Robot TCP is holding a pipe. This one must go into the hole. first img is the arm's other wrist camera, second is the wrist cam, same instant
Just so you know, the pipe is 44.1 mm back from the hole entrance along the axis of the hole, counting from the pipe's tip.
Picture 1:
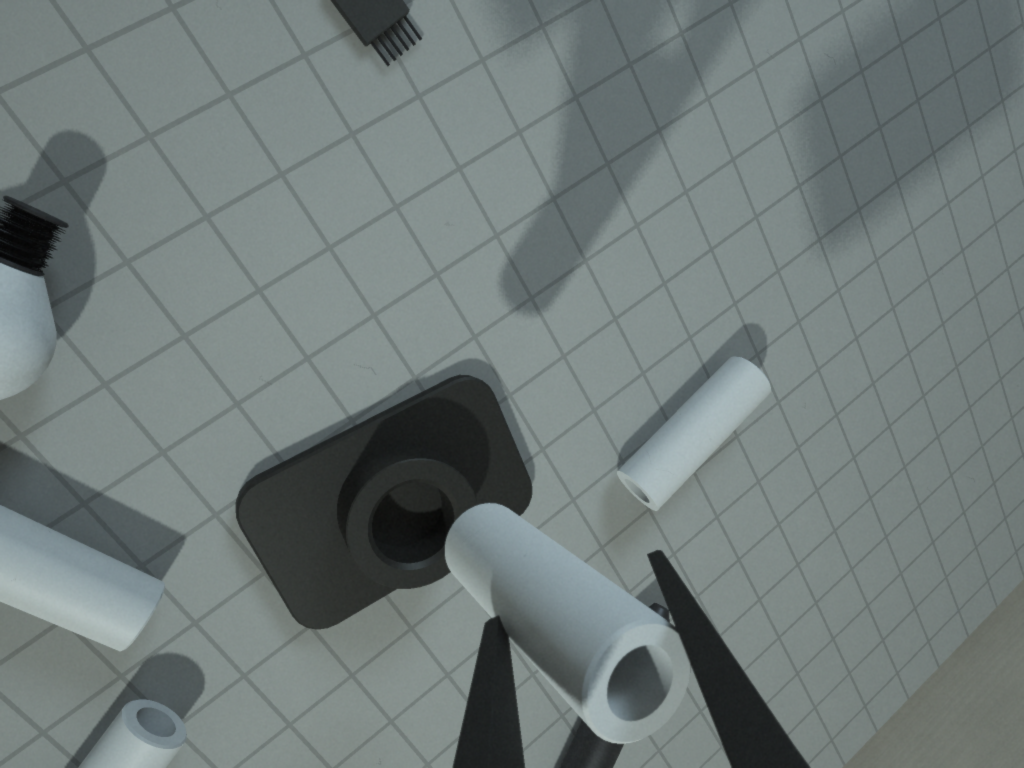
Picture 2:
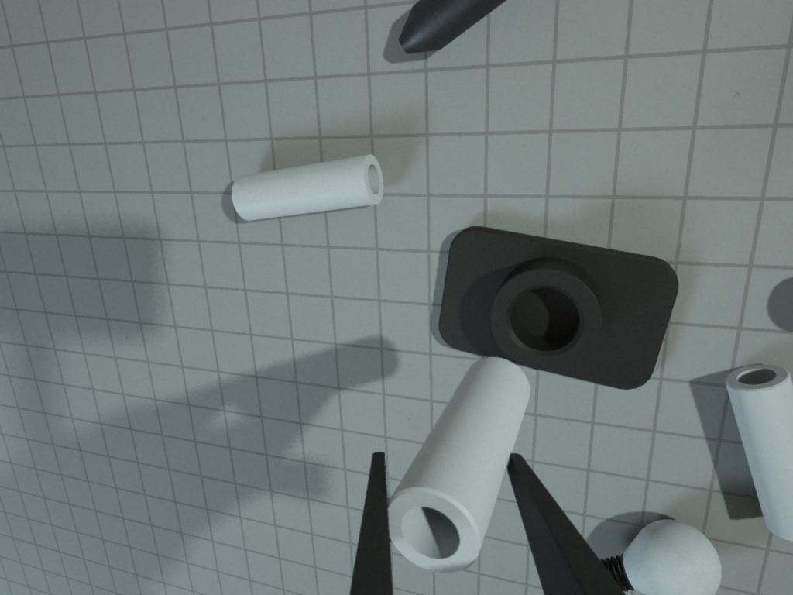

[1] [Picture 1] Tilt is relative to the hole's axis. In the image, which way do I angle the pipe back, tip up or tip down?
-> Tip up
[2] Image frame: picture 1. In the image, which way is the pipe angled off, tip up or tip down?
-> Tip down
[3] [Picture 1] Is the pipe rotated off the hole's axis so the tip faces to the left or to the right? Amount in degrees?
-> left, 2°
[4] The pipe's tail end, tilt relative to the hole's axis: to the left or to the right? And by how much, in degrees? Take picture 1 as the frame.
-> right, 2°
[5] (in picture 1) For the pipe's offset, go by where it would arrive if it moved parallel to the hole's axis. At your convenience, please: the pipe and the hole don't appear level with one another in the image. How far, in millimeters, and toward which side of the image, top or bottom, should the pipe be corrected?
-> Toward the bottom, 10 mm
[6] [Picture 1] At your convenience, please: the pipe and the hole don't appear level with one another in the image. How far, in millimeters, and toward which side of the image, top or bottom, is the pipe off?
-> Toward the top, 10 mm
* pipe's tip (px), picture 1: (485, 544)
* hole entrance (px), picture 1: (415, 524)
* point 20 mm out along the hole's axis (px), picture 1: (434, 550)
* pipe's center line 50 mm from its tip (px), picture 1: (598, 645)
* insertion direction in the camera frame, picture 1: [-0.39, -0.15, 0.91]
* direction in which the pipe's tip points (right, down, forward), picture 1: [-0.42, -0.12, 0.90]
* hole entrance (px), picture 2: (544, 321)
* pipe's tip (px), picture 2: (496, 387)
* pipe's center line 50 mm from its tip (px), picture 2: (447, 493)
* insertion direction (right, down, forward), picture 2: [0.32, -0.30, 0.90]
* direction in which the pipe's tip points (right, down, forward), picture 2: [0.36, -0.30, 0.88]
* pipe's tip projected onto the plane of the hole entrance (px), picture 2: (515, 333)
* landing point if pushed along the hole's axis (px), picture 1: (433, 488)
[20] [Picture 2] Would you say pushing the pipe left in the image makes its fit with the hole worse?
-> Yes
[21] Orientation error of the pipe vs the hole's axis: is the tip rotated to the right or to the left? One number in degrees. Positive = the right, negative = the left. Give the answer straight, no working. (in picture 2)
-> +2
